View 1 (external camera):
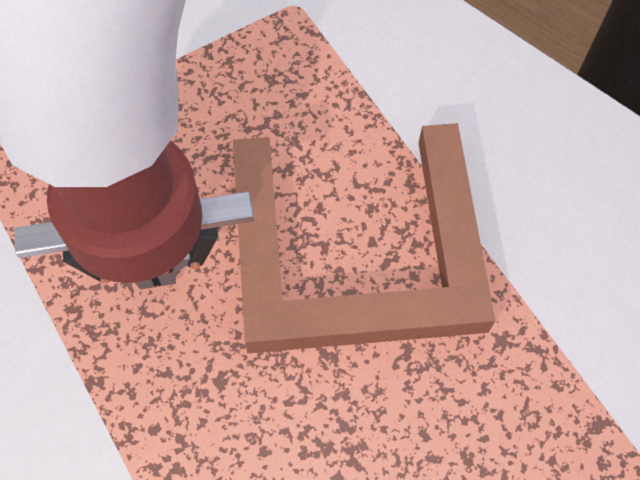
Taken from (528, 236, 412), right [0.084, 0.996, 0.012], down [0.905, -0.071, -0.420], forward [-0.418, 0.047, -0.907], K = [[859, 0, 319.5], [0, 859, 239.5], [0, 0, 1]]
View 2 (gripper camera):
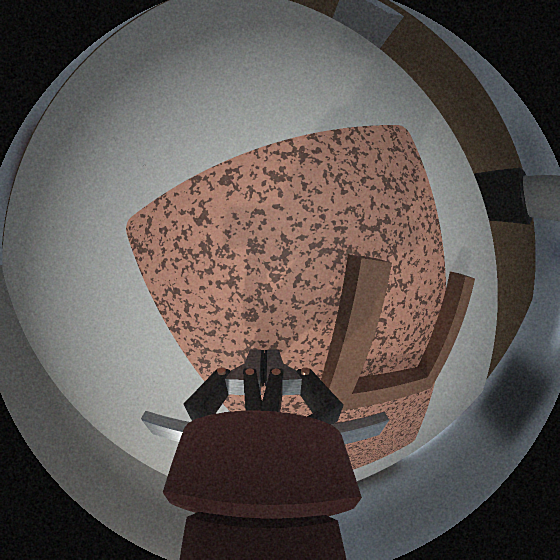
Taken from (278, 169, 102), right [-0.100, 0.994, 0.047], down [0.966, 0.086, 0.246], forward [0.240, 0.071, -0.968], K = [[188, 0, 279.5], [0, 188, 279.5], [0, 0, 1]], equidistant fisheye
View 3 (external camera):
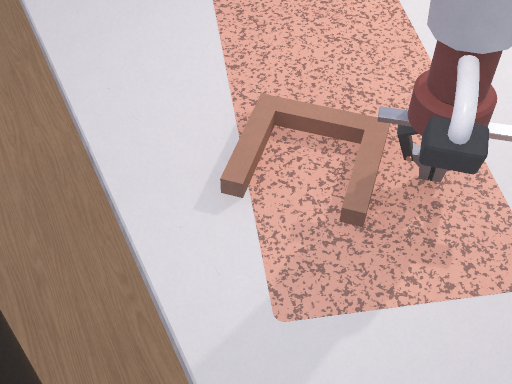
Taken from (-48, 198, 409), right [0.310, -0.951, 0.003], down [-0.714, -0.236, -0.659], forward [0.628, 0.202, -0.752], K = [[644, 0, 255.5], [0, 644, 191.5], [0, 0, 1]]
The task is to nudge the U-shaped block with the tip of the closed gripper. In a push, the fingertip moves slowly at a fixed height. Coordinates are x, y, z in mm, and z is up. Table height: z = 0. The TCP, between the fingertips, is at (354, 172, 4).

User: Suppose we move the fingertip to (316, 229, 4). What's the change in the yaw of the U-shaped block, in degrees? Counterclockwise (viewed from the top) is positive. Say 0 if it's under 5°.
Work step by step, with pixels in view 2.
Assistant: The push goes from (264, 357) to (362, 308).
In view 2, it goes mostly right.
The center of mass is at (401, 355). Projected to the push's height, it's at (398, 352).
The push's line passes above the center of mass.
Pushing right, above the center of mass, turns it clockwise.
Answer: -16
